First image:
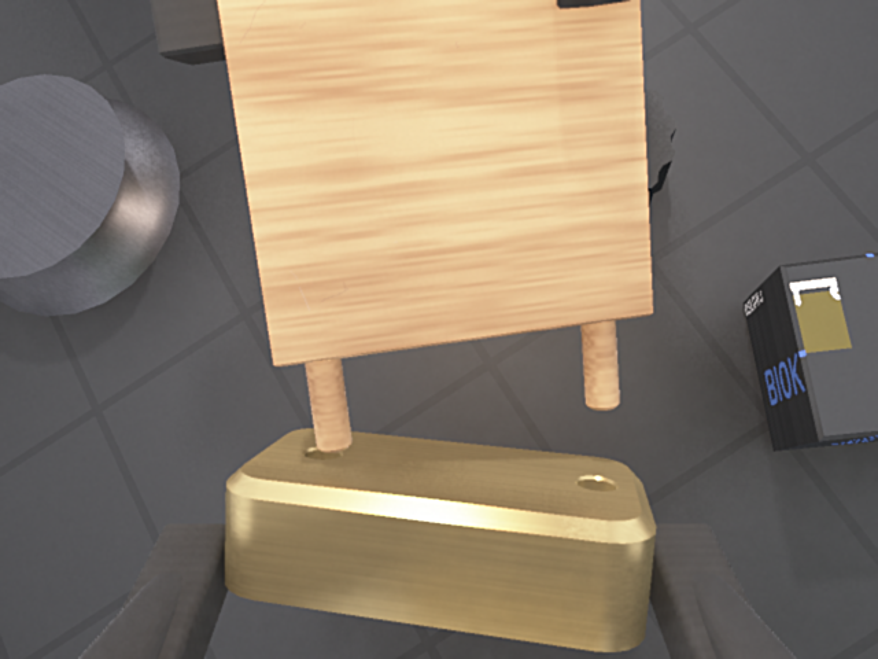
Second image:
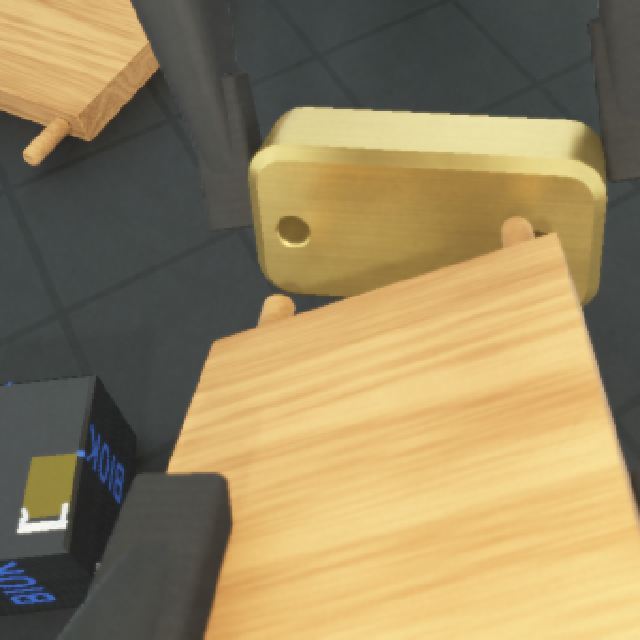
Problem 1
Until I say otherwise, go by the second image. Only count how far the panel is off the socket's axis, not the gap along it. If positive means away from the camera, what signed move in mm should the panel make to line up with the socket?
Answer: -2.4 mm
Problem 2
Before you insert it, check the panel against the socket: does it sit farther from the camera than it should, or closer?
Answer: Farther
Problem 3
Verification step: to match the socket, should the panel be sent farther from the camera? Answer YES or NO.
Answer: NO
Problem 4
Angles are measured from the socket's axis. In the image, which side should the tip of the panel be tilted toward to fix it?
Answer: Right
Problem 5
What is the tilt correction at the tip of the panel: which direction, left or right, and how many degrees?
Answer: Right, 6°
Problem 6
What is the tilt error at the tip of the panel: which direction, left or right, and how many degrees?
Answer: Left, 6°
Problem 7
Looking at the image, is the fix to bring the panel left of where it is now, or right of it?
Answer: The fix is to bring it right.
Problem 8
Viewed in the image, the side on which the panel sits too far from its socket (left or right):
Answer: Left
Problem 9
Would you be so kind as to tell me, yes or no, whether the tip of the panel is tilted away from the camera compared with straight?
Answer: Yes
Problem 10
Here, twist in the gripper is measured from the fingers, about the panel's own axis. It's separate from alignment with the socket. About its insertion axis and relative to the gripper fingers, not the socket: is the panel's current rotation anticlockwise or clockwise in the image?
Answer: anticlockwise
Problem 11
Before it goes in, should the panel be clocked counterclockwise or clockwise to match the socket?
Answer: clockwise
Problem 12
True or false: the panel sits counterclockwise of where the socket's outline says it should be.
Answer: True.
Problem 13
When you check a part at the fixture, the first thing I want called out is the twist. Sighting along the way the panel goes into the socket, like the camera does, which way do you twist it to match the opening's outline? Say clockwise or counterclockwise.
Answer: clockwise
